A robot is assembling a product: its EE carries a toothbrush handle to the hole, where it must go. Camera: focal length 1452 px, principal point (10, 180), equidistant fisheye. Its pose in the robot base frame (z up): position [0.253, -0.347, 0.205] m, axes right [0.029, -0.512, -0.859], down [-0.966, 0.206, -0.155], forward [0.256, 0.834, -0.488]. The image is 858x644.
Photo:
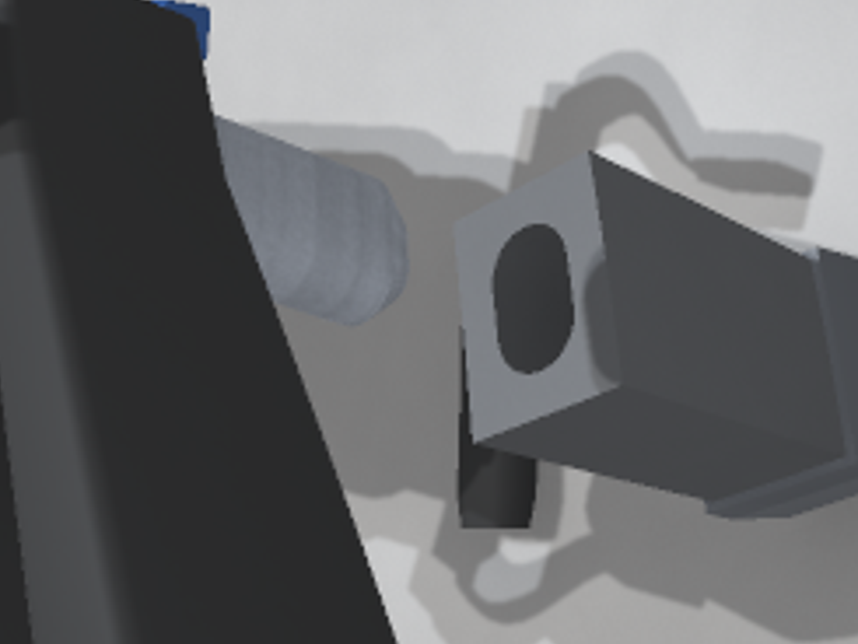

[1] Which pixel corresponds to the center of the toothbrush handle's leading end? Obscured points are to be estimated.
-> (389, 261)
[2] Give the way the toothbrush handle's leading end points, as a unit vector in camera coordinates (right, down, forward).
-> [0.88, 0.30, 0.37]
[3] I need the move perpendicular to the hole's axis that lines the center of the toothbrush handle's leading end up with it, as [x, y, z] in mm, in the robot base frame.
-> [1.0, -1.3, -0.1]
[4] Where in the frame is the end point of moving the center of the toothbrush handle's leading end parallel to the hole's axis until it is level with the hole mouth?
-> (523, 308)
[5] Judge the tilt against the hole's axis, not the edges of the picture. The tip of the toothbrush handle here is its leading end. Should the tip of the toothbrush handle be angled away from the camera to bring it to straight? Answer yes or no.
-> yes
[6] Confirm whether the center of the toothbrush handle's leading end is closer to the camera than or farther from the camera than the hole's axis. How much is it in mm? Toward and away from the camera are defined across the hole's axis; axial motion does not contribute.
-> 0.8 mm farther
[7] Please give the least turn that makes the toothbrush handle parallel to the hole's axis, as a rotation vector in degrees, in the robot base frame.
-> [3, -2, 0]
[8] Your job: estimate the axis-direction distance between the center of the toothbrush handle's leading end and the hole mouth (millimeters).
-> 22.1
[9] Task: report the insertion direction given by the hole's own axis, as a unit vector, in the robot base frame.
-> [-0.14, -0.03, -0.99]
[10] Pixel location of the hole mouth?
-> (532, 297)
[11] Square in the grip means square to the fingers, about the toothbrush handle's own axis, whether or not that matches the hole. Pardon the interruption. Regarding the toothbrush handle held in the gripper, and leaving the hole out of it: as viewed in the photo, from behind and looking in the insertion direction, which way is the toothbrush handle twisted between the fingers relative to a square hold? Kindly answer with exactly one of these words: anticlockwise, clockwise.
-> clockwise
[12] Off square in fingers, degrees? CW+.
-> +6°
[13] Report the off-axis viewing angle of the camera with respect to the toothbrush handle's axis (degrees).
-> 53
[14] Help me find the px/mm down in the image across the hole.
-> 8.7
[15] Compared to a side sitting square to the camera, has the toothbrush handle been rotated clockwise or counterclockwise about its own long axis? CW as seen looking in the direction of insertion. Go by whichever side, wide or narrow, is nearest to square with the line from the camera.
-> Counterclockwise
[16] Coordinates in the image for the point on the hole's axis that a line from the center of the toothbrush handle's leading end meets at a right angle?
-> (398, 250)
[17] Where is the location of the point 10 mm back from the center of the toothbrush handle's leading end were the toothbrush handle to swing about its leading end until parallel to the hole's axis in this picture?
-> (319, 237)
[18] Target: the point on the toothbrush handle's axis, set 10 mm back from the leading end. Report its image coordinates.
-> (316, 235)
